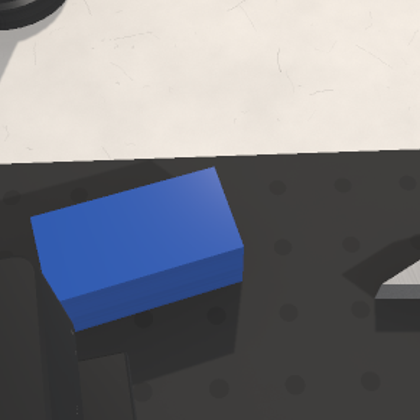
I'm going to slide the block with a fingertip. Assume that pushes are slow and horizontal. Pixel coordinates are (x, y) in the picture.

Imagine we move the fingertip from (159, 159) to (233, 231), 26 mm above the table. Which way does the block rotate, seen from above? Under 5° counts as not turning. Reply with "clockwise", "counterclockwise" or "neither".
clockwise
